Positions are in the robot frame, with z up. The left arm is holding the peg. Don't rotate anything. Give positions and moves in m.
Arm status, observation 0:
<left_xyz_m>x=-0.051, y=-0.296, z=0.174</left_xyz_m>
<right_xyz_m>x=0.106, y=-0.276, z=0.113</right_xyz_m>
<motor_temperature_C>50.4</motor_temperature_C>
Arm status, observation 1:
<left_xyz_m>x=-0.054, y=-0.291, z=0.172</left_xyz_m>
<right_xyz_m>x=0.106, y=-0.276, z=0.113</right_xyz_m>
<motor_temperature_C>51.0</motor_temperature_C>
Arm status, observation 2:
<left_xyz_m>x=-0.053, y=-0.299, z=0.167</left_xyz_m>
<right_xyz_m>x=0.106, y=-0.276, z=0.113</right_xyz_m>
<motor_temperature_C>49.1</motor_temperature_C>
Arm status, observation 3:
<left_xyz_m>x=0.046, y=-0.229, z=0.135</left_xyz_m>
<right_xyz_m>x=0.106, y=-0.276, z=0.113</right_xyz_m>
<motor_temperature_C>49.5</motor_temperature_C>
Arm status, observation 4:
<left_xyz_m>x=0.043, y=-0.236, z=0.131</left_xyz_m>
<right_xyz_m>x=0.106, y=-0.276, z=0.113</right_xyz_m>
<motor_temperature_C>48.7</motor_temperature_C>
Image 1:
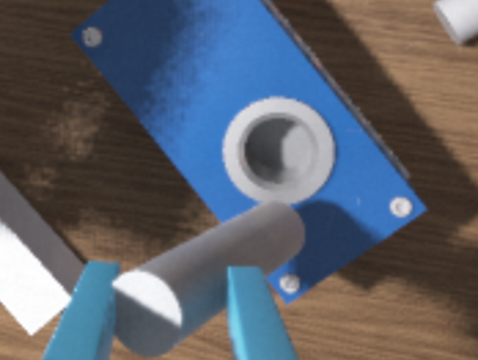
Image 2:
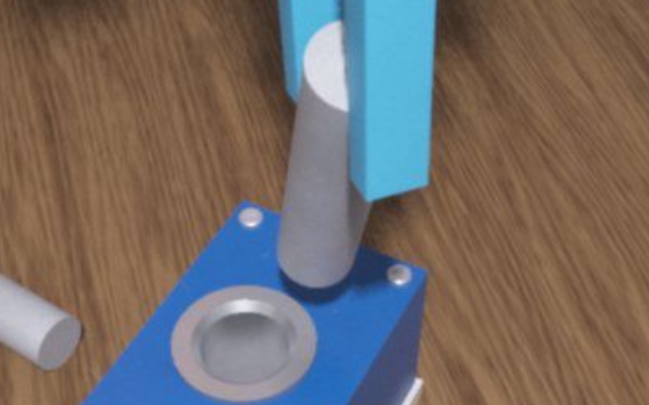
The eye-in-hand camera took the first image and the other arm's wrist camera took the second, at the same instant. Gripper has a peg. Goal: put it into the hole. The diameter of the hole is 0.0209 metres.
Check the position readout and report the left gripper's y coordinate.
-0.236

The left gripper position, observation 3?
x=0.046, y=-0.229, z=0.135

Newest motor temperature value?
48.7 C
